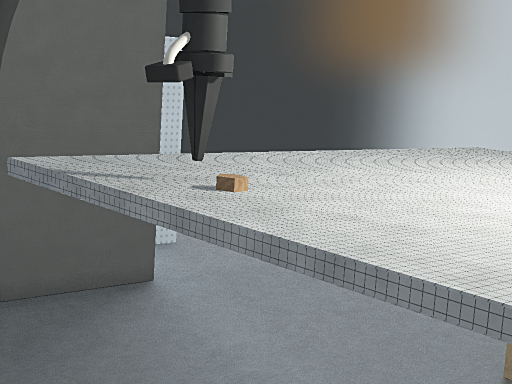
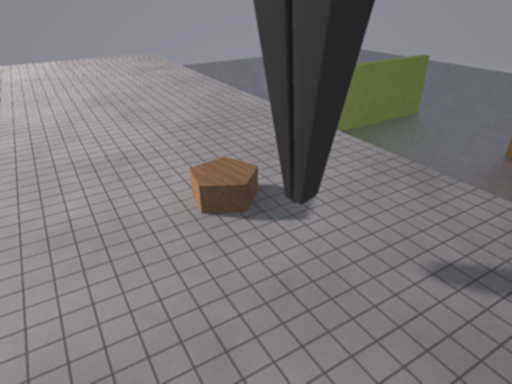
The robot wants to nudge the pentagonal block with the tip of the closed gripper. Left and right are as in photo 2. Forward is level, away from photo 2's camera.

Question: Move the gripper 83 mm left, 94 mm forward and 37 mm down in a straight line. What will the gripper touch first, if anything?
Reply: The pentagonal block
